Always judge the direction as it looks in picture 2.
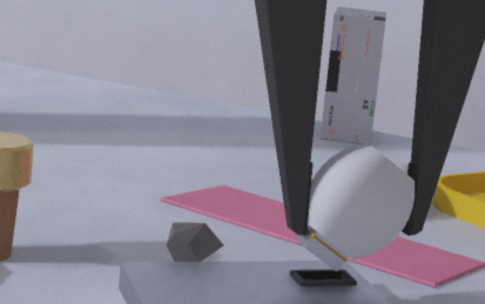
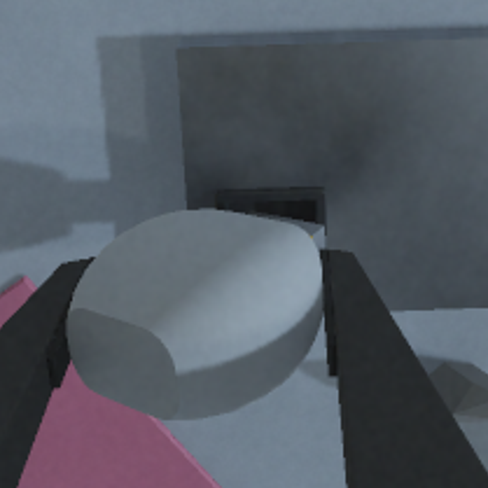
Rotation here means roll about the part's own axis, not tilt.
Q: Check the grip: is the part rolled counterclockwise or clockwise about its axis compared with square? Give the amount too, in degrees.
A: 4° counterclockwise
